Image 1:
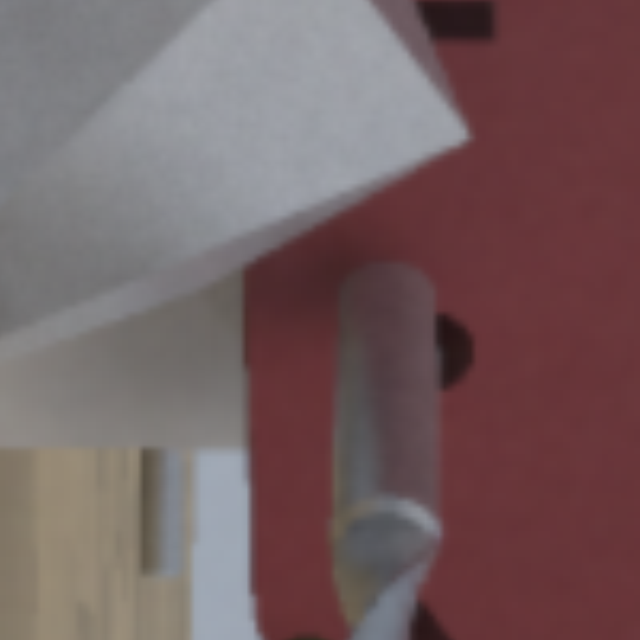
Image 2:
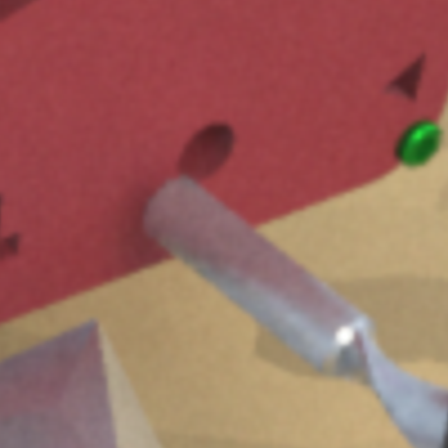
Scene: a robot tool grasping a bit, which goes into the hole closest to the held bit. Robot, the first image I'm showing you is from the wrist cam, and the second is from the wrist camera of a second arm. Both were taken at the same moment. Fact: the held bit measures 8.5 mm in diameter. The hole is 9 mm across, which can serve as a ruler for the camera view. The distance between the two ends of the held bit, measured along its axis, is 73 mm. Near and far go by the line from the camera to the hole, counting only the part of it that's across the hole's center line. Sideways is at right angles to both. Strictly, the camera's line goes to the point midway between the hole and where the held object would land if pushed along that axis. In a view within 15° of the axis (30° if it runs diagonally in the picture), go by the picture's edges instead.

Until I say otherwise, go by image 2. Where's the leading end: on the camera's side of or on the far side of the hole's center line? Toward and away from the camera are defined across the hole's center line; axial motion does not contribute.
camera's side
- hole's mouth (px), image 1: (425, 352)
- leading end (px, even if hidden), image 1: (387, 294)
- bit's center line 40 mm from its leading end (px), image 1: (384, 609)
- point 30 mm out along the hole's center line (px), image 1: (432, 559)
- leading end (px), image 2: (165, 203)
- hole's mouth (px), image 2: (206, 153)
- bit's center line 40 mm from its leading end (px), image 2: (400, 390)
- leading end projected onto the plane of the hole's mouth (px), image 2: (153, 193)
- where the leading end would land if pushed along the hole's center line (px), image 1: (387, 281)
